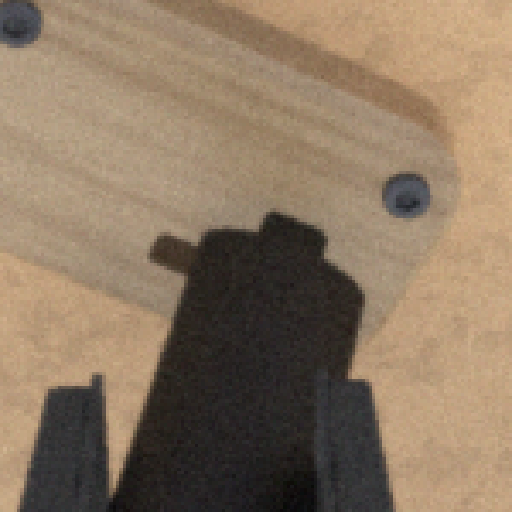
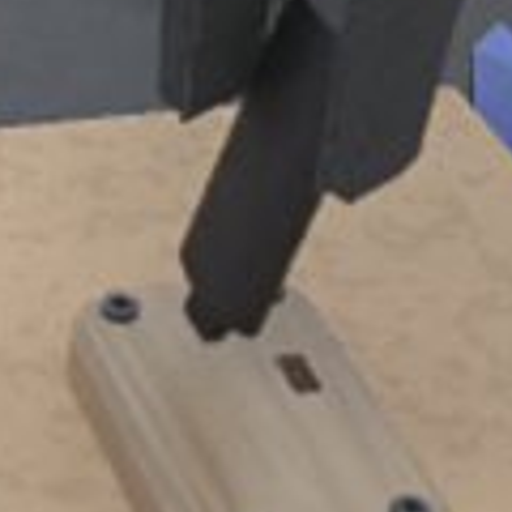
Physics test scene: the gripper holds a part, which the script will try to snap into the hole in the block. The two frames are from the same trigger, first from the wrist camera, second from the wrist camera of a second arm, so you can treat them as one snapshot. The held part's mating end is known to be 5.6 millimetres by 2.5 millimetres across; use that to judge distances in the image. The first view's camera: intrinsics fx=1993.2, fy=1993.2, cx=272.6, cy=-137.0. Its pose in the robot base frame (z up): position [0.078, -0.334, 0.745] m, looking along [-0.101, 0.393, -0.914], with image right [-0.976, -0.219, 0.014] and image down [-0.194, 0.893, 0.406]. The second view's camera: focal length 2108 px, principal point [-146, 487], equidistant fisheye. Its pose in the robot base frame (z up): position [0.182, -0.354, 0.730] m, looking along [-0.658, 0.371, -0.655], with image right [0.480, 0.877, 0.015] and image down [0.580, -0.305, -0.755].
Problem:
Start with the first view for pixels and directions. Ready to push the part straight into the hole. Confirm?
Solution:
No. Swing the part's tail end 12° to the right and 6° nearer to the camera, pivoting on its tip. Twist it 7° clockwise, as seen from its tail end. Move the part 9.0 mm to the left and 5.0 mm further from the camera. Then guide it straight in.
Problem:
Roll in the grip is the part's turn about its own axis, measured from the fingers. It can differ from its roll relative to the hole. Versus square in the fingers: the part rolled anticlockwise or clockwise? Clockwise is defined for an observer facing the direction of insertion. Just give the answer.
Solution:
Clockwise
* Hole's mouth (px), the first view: [186, 259]
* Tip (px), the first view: [294, 228]
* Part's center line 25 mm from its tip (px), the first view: [231, 453]
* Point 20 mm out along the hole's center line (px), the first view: [179, 414]
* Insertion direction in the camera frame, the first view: [-0.01, -0.41, 0.91]
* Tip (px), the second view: [201, 327]
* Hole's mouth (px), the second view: [298, 373]
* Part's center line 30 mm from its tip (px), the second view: [309, 87]
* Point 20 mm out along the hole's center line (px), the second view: [328, 205]
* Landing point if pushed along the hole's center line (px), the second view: [198, 349]
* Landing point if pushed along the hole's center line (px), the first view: [293, 209]
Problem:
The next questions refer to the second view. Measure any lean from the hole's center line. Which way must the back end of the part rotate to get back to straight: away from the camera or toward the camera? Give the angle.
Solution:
Away from the camera, 2°
